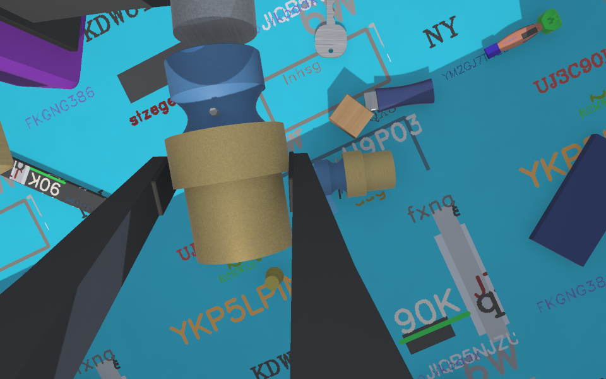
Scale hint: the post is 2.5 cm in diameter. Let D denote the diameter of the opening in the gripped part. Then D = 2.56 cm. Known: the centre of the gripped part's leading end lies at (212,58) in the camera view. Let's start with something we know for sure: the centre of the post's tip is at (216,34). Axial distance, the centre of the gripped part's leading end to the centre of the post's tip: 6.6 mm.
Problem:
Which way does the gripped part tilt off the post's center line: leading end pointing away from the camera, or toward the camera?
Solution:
Toward
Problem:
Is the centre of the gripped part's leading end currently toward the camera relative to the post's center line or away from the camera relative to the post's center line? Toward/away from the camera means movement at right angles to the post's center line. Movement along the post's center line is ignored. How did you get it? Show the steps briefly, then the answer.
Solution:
Leading end at (212,58), post at (216,34)
Gap along the axis ≈ 6.6 mm
Pushed straight on, it lands at (211,37)
Its miss has a component of 3.2 px away from the camera
Scale that way ≈ 1.25 px/mm
Offset = 3.2 / 1.25 = 2.6 mm
Answer: Away
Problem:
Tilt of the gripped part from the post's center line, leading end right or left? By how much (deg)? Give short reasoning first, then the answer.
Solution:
Leading end at (212,58)
50 mm back along its center line: (240,216)
If it were straight, that would be at (226,219)
The difference has a component of 13.5 px right
At about 3.22 px/mm, that's 13.5 / 3.22 = 4.2 mm
Its rear end leans asin(4.2 / 50) = 5° that way, so its leading end points left
Answer: Left, 5 degrees
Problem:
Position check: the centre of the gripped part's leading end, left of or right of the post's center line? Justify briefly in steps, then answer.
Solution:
Leading end at (212,58), post at (216,34)
Gap along the axis ≈ 6.6 mm
Pushed straight on, it lands at (211,37)
Its miss has a component of 5.2 px left
Scale that way ≈ 3.32 px/mm
Offset = 5.2 / 3.32 = 1.6 mm
Answer: Left
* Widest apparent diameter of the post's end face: 84 px
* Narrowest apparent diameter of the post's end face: 32 px
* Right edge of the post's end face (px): (257,33)
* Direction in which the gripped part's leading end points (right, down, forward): [-0.16, -0.99, -0.07]
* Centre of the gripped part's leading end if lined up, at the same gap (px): (217,55)
